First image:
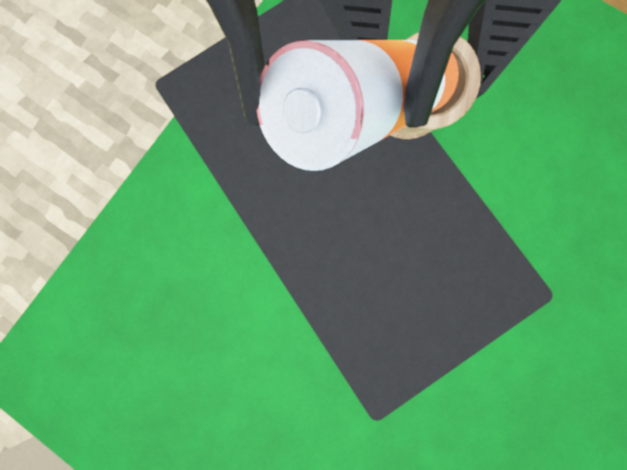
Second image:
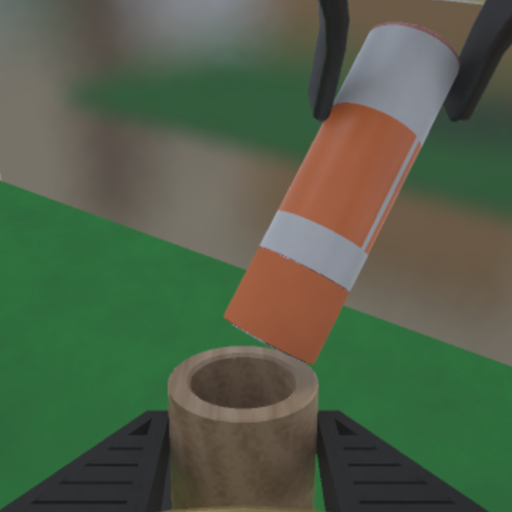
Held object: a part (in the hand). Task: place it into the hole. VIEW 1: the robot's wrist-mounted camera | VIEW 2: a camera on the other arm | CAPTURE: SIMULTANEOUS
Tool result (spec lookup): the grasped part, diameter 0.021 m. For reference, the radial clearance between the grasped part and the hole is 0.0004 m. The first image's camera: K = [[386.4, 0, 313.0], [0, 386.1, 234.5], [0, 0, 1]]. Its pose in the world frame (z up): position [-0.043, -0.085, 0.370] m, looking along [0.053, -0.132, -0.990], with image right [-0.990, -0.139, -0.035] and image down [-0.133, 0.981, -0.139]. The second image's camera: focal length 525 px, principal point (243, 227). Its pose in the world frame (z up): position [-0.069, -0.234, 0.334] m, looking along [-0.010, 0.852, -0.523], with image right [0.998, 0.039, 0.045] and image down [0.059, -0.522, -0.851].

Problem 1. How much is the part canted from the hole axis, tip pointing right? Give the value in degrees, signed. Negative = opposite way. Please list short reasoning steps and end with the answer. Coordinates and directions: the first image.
Tip at (423, 77)
50 mm back along its center line: (354, 96)
If it were straight, that would be at (493, 21)
The difference has a component of 125.1 px left
At about 5.16 px/mm, that's 125.1 / 5.16 = 24.2 mm
Its rear end leans asin(24.2 / 50) = 29° that way, so its tip points right
So: 29
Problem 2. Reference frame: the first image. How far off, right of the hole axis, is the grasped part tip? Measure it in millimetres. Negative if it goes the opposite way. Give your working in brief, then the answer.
Tip at (423, 77), hole at (433, 80)
Gap along the axis ≈ 7.7 mm
Pushed straight in, it lands at (417, 82)
Its miss has a component of 15.9 px left
Scale that way ≈ 3.07 px/mm
Offset = 15.9 / 3.07 = 5.2 mm
So: -5.2
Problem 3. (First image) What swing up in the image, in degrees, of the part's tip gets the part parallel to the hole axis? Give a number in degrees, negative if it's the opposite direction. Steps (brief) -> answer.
Tip at (423, 77)
50 mm back along its center line: (354, 96)
If it were straight, that would be at (493, 21)
The difference has a component of 63.9 px down in the image
At about 5.48 px/mm, that's 63.9 / 5.48 = 11.7 mm
Its rear end leans asin(11.7 / 50) = 14° that way, so its tip points up in the image
So: -14
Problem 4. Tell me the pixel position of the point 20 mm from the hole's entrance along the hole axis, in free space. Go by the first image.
(453, 65)
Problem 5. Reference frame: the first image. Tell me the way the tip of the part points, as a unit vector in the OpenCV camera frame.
[0.50, -0.39, 0.77]
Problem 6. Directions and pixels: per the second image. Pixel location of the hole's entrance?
(243, 377)
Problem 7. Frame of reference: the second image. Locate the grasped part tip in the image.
(267, 340)
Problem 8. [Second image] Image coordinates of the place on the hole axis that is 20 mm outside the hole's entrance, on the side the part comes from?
(243, 286)
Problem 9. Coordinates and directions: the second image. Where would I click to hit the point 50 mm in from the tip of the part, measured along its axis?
(373, 131)
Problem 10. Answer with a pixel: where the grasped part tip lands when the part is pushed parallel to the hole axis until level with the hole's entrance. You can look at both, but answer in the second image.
(267, 374)
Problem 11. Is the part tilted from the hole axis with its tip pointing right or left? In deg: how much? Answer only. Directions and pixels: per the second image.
Left, 27°
